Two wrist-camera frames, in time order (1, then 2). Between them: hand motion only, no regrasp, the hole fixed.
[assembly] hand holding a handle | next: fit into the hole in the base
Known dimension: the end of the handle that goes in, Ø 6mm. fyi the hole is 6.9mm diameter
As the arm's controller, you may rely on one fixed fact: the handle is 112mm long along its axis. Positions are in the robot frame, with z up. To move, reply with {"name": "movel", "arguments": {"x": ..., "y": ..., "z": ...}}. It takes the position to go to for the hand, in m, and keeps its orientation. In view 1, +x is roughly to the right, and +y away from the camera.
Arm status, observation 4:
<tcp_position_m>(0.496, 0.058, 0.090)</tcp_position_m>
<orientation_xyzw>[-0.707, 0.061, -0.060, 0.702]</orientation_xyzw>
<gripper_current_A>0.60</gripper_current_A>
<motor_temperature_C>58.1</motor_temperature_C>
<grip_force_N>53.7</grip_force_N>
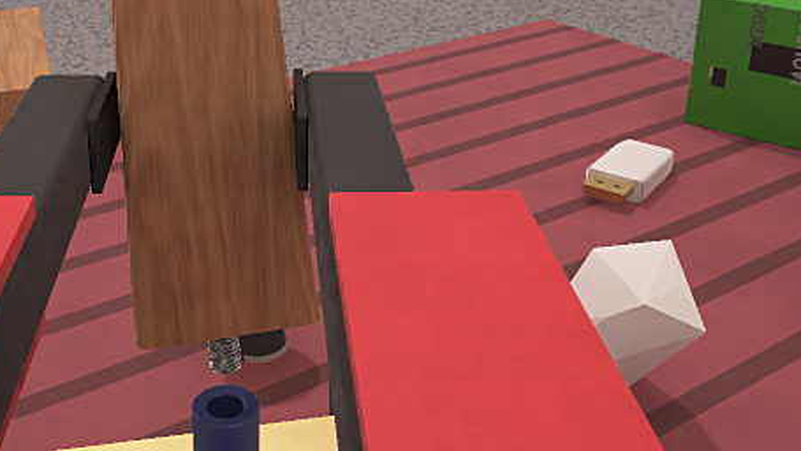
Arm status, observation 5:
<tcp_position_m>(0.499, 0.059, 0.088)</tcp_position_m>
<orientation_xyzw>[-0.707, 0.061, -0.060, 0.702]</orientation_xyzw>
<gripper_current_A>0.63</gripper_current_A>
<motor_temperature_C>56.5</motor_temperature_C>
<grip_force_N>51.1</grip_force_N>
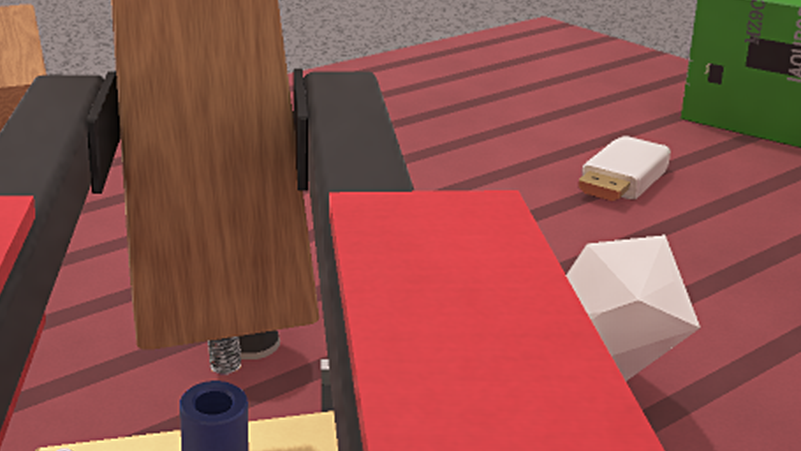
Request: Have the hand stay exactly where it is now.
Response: {"name": "movel", "arguments": {"x": 0.499, "y": 0.059, "z": 0.088}}
